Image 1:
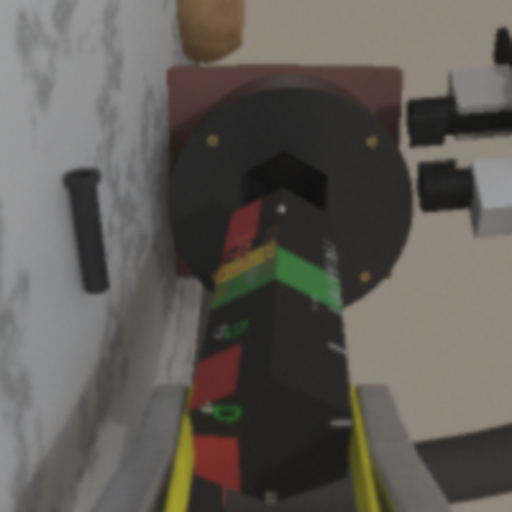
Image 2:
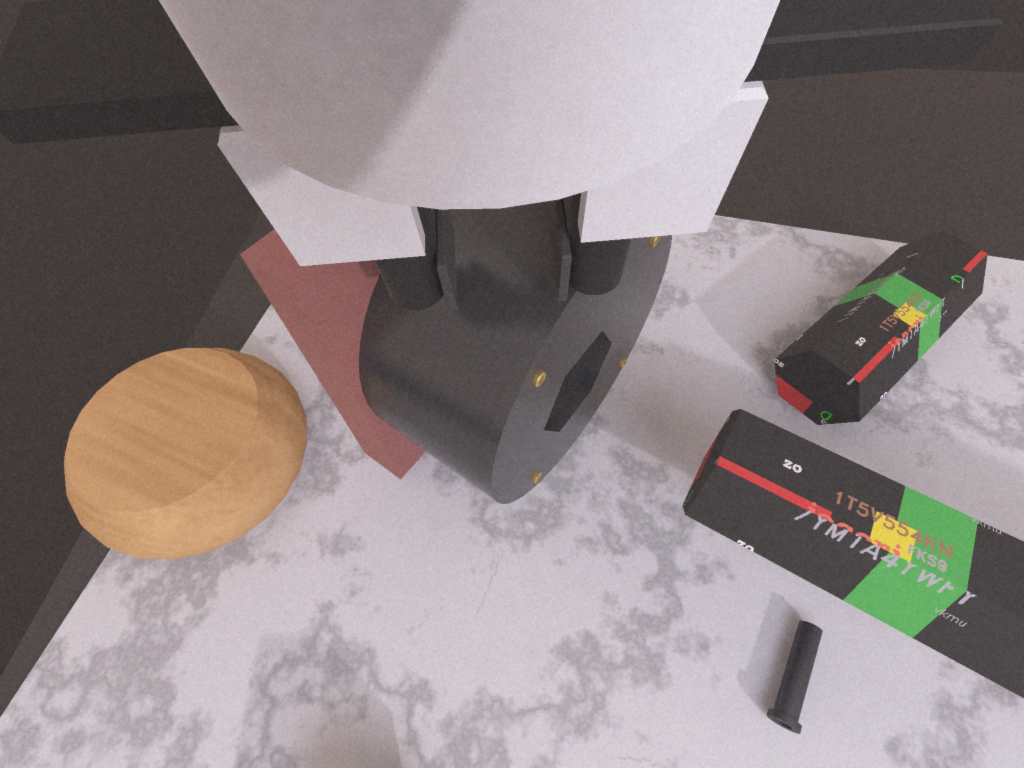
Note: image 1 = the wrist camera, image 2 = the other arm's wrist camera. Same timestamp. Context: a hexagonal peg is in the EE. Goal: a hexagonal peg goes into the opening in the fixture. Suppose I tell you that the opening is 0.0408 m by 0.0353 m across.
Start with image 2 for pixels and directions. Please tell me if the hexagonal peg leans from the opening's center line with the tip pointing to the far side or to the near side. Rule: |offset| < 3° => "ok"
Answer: near side

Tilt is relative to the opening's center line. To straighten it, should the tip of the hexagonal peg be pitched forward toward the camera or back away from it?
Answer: The tip should be pitched back away from the camera.

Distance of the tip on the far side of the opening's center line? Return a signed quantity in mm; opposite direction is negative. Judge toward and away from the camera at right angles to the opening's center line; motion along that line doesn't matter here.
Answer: 1.2

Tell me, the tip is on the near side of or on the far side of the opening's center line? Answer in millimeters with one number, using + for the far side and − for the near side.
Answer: 1.2

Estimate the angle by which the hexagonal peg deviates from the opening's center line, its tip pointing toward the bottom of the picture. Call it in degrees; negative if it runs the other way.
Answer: 3.6

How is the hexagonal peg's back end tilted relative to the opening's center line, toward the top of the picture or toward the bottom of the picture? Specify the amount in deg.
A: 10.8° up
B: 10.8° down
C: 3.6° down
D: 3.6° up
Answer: D
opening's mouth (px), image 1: (283, 198)
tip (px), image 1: (281, 240)
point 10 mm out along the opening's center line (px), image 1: (284, 206)
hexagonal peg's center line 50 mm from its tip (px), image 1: (277, 320)
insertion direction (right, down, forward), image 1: [0.01, -0.33, 0.94]
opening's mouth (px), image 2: (579, 384)
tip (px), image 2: (709, 460)
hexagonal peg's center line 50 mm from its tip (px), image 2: (885, 549)
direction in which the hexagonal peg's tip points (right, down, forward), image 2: [-0.85, -0.44, 0.27]
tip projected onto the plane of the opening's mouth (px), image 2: (580, 385)
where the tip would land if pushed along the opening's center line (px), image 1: (281, 199)

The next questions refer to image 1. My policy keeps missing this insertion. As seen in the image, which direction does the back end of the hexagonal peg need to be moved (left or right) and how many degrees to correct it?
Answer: Right, 1.7 degrees

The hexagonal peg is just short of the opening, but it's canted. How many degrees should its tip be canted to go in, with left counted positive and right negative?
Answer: +1.7°
